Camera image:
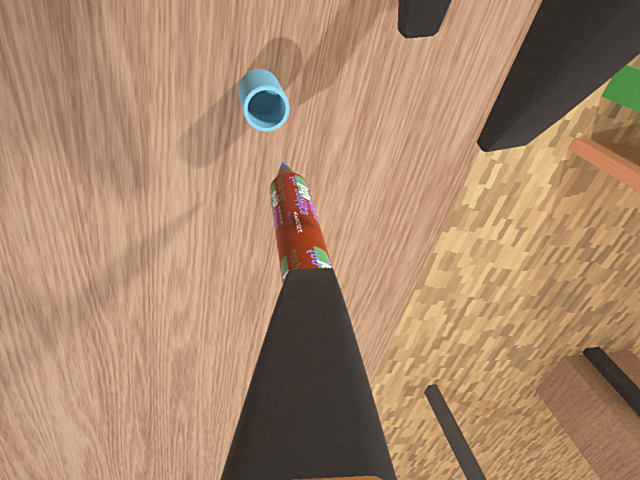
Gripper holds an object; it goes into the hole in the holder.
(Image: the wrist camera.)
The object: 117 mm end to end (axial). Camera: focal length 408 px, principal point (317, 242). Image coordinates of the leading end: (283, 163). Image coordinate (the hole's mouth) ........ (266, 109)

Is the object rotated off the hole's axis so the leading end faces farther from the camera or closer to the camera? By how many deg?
Farther, 3°

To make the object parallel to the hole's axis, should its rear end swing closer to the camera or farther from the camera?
Farther

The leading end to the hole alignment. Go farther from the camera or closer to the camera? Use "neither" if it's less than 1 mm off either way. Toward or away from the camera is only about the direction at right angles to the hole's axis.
Closer

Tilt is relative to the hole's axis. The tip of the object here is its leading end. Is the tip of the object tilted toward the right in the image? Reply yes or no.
yes

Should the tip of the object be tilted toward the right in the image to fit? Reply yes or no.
no

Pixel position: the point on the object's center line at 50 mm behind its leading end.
(293, 212)

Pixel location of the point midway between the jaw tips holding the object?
(313, 298)

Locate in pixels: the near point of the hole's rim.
(259, 91)

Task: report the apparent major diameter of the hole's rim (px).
38 px

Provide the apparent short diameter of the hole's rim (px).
38 px

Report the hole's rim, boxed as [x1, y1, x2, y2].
[247, 90, 285, 128]

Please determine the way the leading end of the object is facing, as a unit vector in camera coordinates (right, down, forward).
[-0.16, -0.58, 0.80]

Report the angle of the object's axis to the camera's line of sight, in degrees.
25°

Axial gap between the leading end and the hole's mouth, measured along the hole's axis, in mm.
6.3 mm

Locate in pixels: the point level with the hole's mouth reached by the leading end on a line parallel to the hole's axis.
(281, 158)

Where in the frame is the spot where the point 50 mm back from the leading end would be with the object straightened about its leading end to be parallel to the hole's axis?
(302, 214)
